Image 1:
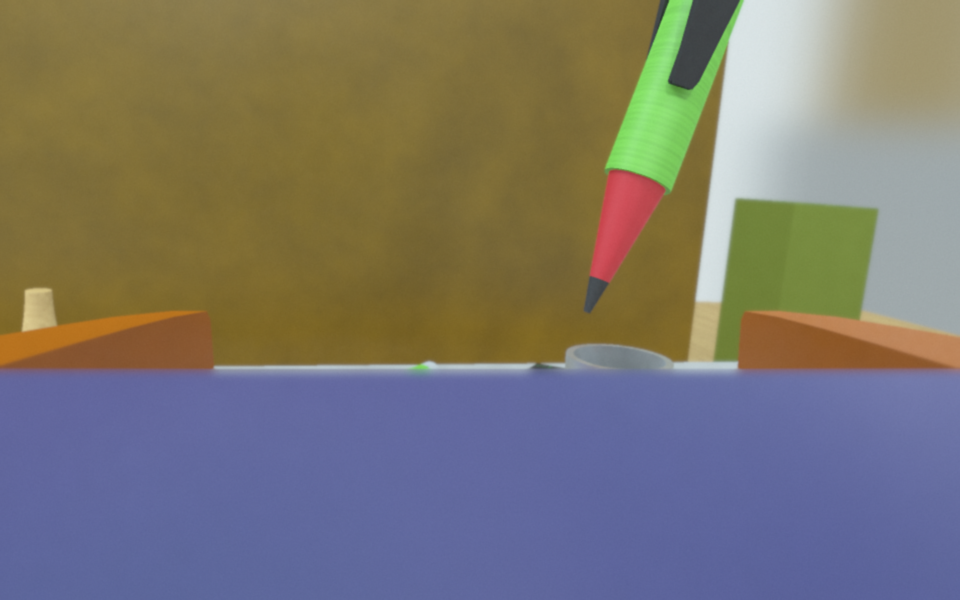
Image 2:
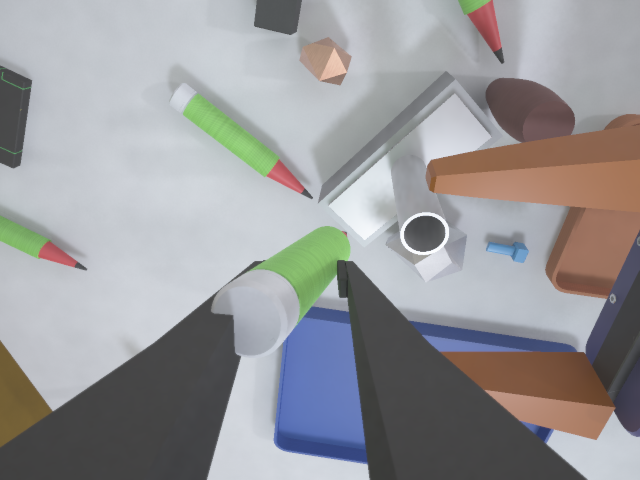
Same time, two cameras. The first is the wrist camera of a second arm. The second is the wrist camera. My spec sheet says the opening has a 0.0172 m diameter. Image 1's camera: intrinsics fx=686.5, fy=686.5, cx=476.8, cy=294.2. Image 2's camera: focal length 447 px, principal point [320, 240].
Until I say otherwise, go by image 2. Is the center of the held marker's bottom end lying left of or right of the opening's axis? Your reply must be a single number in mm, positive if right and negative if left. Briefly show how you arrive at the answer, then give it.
Leading end at [345, 233], opening at [424, 234]
Gap along the axis ≈ 1.9 mm
Pushed straight in, it lands at [345, 231]
Its miss has a component of 78.8 px left
Scale that way ≈ 2.4 px/mm
Offset = 78.8 / 2.4 = 32.8 mm
So: -32.8
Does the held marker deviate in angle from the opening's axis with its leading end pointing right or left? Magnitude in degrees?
right, 6°
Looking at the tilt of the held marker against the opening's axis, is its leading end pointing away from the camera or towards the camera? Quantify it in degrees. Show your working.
Leading end at [345, 233]
50 mm back along its center line: [315, 259]
If it were straight, that would be at [339, 304]
The difference has a component of 42.0 px towards the camera
At about 2.65 px/mm, that's 42.0 / 2.65 = 15.8 mm
Its tail end leans asin(15.8 / 50) = 18° that way, so its leading end points away from the camera
So: away, 18°
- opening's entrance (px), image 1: [619, 357]
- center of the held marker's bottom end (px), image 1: [586, 312]
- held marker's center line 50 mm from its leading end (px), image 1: [662, 114]
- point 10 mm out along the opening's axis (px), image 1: [625, 305]
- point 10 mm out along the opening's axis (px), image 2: [427, 245]
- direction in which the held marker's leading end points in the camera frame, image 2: [0.24, -0.18, 0.95]
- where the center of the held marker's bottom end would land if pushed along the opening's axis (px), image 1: [586, 320]
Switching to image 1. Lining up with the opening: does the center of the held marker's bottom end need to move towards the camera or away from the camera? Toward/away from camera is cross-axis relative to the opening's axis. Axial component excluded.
towards
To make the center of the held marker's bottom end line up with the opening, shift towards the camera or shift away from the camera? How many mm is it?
towards, 32.3 mm
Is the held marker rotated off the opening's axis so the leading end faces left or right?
left
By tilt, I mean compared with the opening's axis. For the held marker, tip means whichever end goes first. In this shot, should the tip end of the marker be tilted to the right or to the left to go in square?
It should be tilted to the right.
